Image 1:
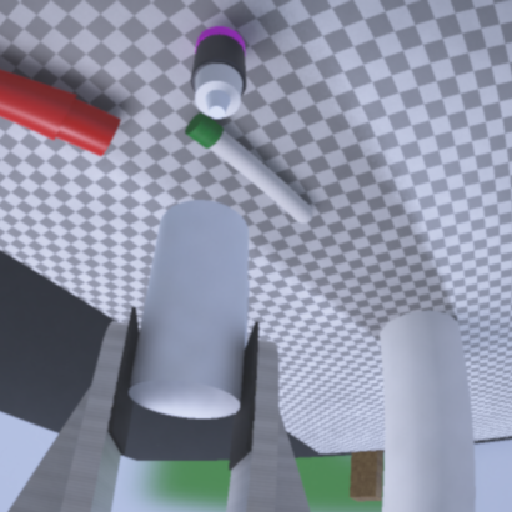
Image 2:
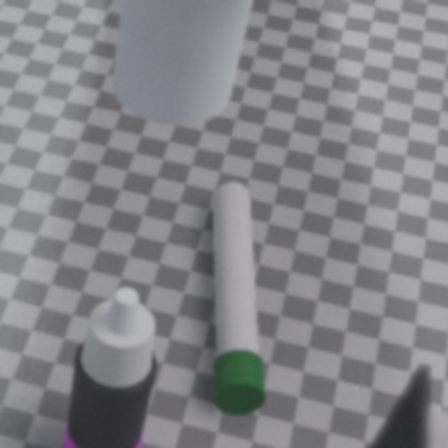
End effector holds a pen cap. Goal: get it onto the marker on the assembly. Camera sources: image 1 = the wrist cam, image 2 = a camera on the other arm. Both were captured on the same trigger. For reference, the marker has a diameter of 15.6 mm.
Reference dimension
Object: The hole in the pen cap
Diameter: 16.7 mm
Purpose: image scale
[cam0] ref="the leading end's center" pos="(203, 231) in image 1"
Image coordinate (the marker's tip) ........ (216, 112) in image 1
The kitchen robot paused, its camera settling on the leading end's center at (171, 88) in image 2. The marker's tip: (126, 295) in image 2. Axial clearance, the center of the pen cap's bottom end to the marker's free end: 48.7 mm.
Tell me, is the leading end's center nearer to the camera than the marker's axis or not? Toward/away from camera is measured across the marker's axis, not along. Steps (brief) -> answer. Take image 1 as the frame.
Image 1: leading end at (203, 231), marker at (216, 112)
Image 2: leading end at (171, 88), marker at (126, 295)
Let g be the gap along the axis, d the offset away from image 1's camera, and s the offset to the right in image 1
s ≈ -0.8 mm
In image 1 it looks 26.6 mm out along the axis: 0.52 g + 0.85 d = 26.6
In image 2 it looks 1.6 mm across the axis (right is positive): 0.72 d - 0.69 s = 1.6
Solving: g = 48.8 mm, d = 1.5 mm
Final answer: No
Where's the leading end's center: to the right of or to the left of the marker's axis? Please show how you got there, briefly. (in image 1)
Leading end at (203, 231), marker at (216, 112)
Gap along the axis ≈ 48.7 mm
Pushed straight on, it lands at (213, 116)
Its miss has a component of 2.7 px to the left
Scale that way ≈ 3.38 px/mm
Offset = 2.7 / 3.38 = 0.8 mm
Final answer: Left
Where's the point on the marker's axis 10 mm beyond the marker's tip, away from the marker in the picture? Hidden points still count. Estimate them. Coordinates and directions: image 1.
(215, 130)
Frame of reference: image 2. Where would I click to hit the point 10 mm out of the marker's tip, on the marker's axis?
(132, 260)
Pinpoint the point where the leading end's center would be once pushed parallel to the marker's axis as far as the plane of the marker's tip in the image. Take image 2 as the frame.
(134, 295)
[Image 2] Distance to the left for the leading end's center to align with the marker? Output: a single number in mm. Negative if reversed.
+1.6
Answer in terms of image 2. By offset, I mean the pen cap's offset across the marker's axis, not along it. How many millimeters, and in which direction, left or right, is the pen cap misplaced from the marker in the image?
1.6 mm, right
